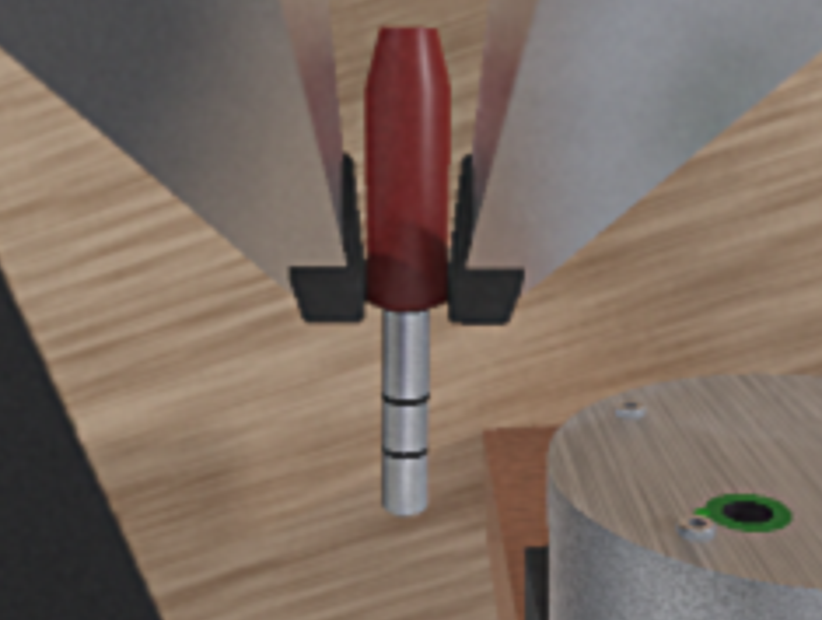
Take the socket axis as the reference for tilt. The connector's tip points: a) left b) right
a

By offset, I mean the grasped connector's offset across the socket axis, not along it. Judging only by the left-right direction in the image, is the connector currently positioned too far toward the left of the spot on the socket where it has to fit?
Yes

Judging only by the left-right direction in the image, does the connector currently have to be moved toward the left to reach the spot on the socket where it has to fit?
No
